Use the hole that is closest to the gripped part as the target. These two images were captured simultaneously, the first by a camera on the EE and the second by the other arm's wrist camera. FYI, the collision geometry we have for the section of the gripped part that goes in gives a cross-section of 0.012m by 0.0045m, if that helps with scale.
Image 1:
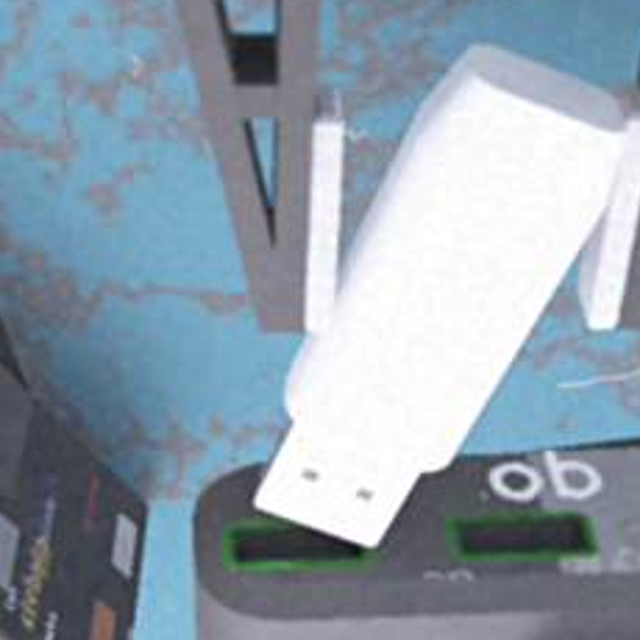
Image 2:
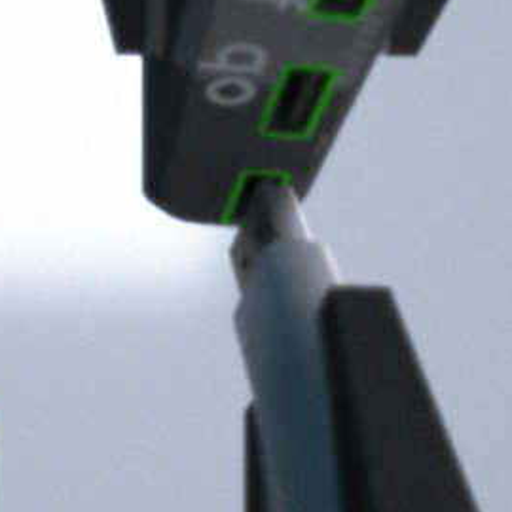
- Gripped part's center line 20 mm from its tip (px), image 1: (402, 354)

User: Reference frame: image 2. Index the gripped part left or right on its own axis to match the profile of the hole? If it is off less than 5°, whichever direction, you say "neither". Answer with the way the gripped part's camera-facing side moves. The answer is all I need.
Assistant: Left

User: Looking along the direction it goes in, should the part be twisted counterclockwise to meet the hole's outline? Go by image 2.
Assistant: Yes.

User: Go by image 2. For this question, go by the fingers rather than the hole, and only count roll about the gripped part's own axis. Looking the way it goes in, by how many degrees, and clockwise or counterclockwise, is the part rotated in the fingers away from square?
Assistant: It's rotated 9° clockwise away from square.

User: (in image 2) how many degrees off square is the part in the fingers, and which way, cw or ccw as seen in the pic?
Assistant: 9° cw
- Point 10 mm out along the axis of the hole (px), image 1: (299, 463)
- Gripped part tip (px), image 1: (316, 510)
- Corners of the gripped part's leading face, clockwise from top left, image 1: (259, 473), (376, 514), (374, 547), (254, 505)
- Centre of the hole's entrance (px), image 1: (297, 543)
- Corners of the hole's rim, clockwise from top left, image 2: (246, 172), (285, 175), (262, 224), (226, 222)
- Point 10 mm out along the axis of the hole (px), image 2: (260, 267)

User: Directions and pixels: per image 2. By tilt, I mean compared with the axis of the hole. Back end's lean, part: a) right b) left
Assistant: a

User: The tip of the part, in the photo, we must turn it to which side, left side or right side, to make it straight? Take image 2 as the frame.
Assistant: right
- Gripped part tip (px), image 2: (258, 219)
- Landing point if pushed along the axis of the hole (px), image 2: (256, 192)
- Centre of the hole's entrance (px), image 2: (255, 199)
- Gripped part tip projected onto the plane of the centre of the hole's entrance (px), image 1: (315, 542)

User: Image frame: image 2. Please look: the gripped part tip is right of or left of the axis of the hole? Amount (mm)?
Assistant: 0 mm

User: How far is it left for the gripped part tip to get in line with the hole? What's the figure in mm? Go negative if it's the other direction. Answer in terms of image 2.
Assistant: 0

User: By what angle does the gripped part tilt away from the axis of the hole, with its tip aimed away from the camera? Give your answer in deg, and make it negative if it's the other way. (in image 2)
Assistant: 18

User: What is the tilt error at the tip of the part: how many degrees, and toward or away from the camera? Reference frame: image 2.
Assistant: 18° away from the camera

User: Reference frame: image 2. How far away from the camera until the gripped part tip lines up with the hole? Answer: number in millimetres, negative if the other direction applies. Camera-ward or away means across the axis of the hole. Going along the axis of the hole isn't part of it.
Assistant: 2
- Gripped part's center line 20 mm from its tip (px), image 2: (296, 335)

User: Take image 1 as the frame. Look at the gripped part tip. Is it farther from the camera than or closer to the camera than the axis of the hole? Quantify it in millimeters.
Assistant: 0 mm

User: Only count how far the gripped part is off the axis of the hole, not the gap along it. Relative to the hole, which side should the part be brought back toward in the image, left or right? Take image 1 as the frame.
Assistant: Left

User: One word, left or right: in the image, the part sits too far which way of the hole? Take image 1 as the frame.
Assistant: right
